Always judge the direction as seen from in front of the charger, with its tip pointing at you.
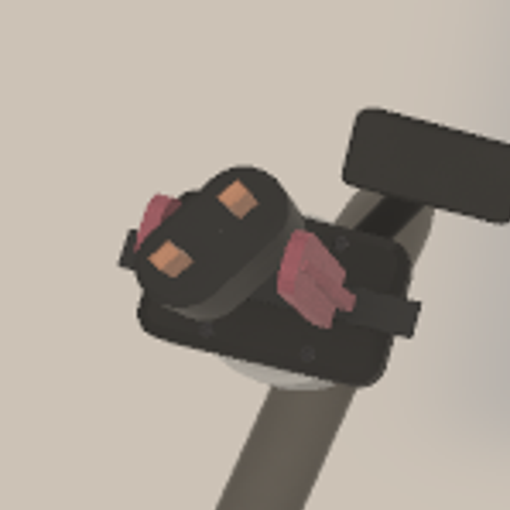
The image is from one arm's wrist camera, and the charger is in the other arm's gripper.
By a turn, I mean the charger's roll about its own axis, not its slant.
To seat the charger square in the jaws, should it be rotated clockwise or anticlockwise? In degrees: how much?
Anticlockwise, 30°
